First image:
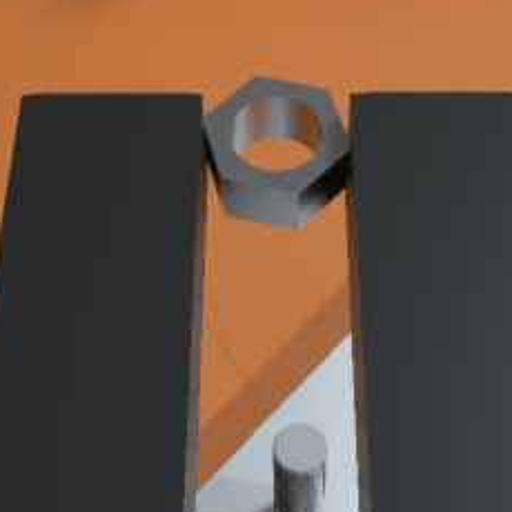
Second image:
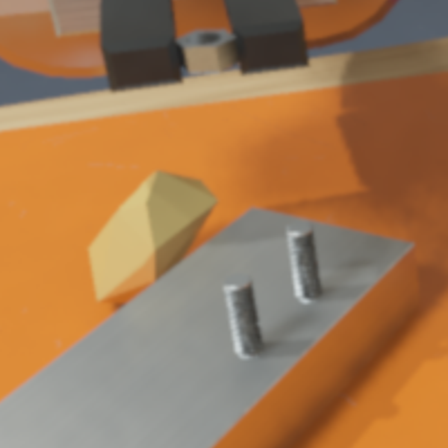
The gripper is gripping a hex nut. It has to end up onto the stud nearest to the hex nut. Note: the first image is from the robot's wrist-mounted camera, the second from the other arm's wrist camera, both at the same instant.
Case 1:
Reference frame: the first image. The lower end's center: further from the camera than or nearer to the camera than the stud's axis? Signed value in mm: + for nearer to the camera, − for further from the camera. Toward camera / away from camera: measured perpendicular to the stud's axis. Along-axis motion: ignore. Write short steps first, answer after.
The first image: lower end at x=276, y=173, stud at x=300, y=447
The second image: lower end at x=209, y=64, stud at x=237, y=280
Let g be the gap along the axis, d the offset away from the first image's camera, and s the offset to the right in the first image
s ≈ -2.5 mm
In the first image it looks 20.1 mm out along the axis: 0.42 g + 0.91 d + 0.02 s = 20.1
In the second image it looks 40.9 mm out along the axis: 0.85 g - 0.53 d + 0.02 s = 40.9
Solving: g = 48.1 mm, d = -0.1 mm
Answer: 0.1
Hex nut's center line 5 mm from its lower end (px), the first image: x=276, y=133
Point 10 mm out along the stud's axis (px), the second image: x=229, y=239
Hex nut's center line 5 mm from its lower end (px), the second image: x=205, y=39
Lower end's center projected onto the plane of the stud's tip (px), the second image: x=249, y=278
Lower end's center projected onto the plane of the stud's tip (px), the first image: x=277, y=448
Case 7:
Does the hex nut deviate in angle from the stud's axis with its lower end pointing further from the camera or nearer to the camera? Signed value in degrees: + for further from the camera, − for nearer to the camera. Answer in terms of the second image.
-2
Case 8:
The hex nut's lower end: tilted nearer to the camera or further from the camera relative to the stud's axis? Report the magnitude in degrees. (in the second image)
2° nearer
